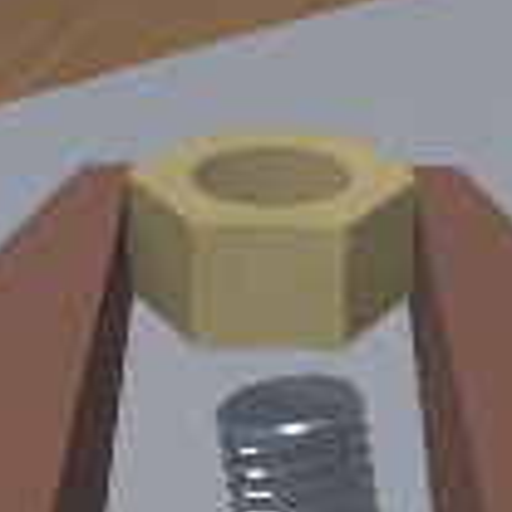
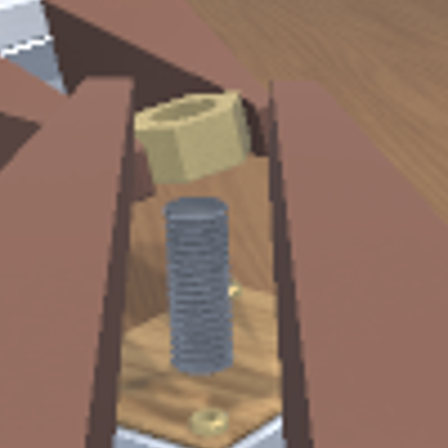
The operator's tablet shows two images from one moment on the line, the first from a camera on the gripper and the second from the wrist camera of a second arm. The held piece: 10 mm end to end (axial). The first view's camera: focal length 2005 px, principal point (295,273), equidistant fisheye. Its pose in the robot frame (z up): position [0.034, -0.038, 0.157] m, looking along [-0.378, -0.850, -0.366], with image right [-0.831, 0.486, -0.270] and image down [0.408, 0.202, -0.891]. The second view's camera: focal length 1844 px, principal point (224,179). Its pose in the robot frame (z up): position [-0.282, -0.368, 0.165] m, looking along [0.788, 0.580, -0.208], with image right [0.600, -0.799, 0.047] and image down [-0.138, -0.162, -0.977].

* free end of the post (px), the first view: (287,400)
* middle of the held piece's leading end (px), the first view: (271,295)
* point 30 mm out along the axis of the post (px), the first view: (226,32)
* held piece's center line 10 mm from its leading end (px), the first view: (272,177)
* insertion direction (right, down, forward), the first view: [0.15, 0.94, 0.31]
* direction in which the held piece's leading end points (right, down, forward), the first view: [-0.01, 0.91, 0.42]
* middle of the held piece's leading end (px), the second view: (197,164)
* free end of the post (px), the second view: (195,205)
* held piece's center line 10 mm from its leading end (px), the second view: (183,111)
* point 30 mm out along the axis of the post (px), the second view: (188,45)
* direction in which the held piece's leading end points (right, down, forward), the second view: [0.23, 0.93, 0.27]
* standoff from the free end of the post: 8.4 mm
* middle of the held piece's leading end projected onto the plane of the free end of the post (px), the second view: (199,208)
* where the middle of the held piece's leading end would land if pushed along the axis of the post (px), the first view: (287,393)
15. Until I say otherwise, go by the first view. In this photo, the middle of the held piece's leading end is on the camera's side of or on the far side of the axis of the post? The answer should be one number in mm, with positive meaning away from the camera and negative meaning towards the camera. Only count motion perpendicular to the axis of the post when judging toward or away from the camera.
1.5
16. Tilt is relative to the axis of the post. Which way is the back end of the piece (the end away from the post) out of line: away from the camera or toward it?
Toward it
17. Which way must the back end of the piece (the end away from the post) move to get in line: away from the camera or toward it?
Away from the camera
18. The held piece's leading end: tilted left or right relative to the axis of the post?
left
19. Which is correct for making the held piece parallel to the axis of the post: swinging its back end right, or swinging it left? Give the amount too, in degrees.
8.9° left
